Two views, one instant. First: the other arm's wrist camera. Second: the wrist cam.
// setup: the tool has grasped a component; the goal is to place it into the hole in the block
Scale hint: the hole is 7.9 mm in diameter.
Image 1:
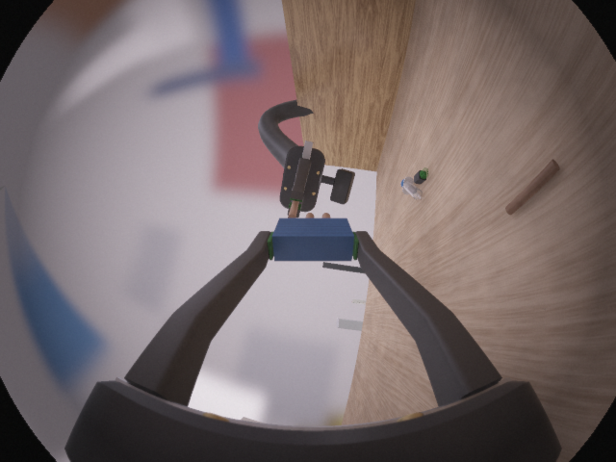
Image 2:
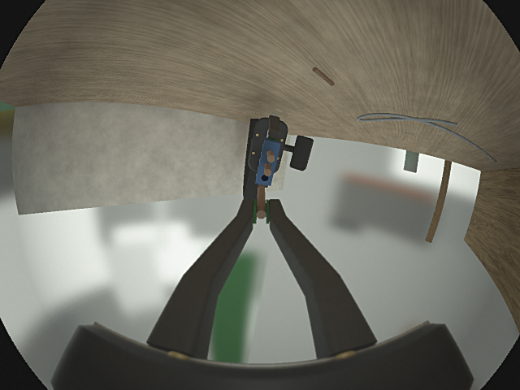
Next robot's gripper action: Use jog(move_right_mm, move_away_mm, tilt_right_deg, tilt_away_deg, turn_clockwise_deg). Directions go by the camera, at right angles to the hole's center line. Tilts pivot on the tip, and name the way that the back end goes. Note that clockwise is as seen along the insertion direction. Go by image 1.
jog(1.4, -3.4, 0, 1, 0)
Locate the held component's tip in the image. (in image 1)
(291, 217)
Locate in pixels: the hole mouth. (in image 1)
(290, 228)
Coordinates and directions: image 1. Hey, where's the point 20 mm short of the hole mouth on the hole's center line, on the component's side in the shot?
(293, 218)
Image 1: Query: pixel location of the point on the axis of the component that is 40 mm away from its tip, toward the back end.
(295, 203)
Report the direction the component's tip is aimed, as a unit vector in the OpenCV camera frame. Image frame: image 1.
[0.00, 0.43, -0.91]
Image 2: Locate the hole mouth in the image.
(264, 178)
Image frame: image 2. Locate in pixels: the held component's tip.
(261, 189)
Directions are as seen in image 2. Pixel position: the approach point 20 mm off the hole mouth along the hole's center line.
(264, 184)
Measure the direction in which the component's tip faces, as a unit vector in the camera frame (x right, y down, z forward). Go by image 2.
[-0.02, -0.39, 0.92]
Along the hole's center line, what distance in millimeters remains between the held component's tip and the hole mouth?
29.6 mm
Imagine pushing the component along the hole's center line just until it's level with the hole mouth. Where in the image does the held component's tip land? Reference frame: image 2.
(261, 179)
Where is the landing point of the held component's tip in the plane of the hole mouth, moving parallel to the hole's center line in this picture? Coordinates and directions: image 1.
(288, 232)
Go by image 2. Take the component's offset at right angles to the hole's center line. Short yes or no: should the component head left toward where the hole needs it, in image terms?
No
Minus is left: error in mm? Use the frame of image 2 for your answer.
-3.3 mm
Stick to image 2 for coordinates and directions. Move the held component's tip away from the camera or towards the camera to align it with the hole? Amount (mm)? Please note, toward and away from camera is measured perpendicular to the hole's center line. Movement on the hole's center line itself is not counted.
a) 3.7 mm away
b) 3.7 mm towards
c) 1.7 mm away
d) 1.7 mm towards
d
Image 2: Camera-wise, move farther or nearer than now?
Nearer
